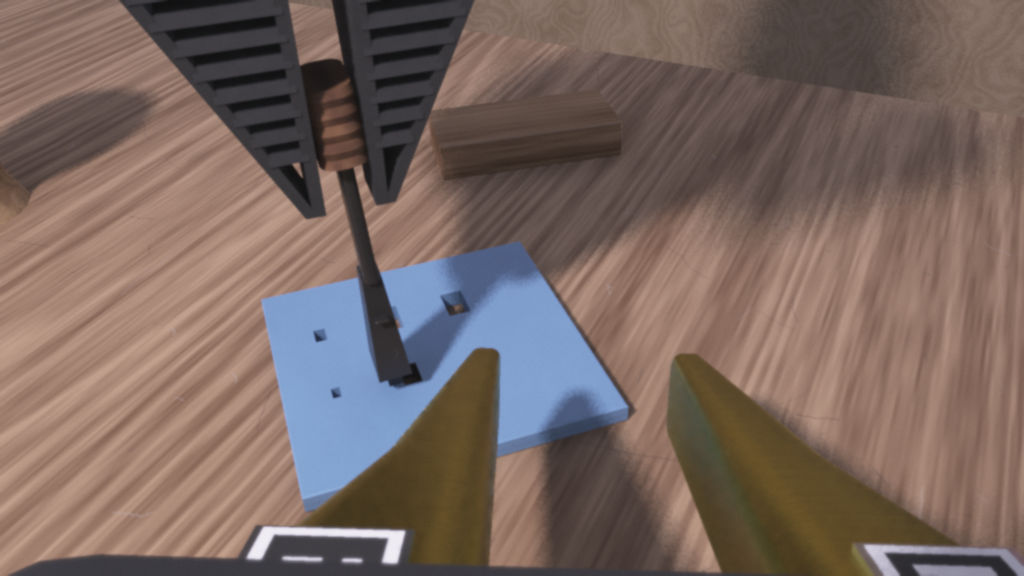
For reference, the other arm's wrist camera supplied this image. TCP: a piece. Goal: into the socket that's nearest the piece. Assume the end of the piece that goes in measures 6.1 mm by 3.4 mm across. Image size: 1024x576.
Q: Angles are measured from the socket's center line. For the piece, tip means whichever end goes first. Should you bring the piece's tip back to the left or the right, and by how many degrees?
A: The left, 4°

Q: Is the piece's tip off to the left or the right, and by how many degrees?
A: The right, 4°

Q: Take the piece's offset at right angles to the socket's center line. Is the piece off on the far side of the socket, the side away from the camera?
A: No

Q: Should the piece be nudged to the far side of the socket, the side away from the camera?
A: Yes

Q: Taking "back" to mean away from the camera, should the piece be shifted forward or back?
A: back

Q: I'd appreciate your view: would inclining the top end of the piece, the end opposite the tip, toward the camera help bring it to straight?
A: Yes

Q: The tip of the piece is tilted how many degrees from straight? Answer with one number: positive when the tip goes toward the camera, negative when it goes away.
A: +2°

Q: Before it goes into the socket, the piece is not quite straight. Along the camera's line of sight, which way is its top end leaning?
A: Away from the camera

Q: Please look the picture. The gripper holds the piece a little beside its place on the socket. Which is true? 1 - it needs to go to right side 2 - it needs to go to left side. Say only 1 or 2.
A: 1

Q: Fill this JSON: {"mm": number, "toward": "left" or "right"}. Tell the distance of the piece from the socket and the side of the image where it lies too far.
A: {"mm": 4, "toward": "left"}
